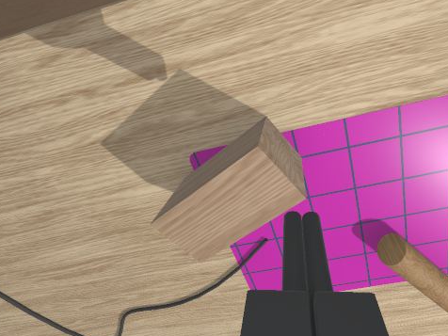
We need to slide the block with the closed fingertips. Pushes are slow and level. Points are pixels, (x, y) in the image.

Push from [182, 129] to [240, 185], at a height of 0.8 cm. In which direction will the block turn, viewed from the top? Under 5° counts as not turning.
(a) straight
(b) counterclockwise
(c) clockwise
b
